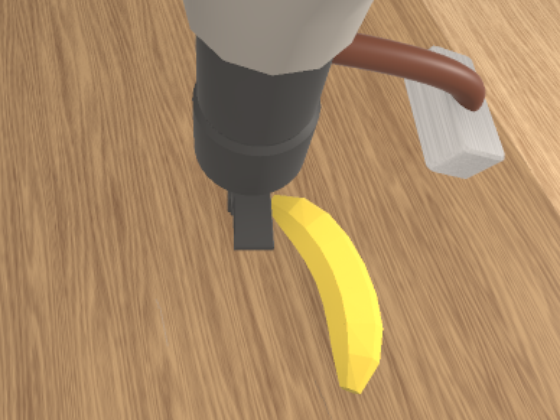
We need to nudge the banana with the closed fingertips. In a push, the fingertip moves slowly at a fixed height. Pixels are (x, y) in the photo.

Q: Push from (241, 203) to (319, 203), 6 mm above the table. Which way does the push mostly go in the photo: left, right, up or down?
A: right

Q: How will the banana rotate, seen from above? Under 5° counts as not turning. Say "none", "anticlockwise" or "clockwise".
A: clockwise
